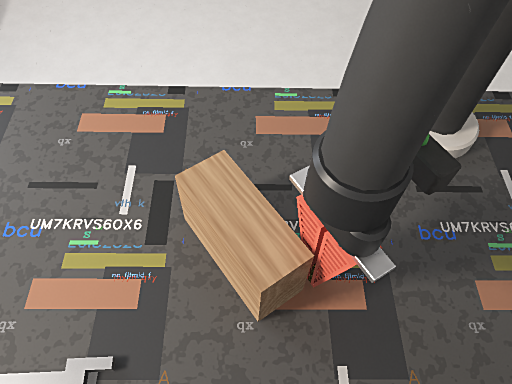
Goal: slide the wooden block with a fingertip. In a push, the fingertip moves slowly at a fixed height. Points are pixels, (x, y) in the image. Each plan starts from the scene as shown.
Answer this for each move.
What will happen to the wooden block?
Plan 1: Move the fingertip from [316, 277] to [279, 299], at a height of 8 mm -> It slides, and turns clockwise by about 25° (seen from above).
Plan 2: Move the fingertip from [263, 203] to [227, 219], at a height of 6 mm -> It slides, and turns counterclockwise by about 20° (seen from above).
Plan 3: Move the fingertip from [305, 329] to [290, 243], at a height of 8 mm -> It slides, and turns counterclockwise by about 30° (seen from above).
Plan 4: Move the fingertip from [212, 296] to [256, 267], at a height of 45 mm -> It slides, and turns counterclockwise by about 20° (seen from above).
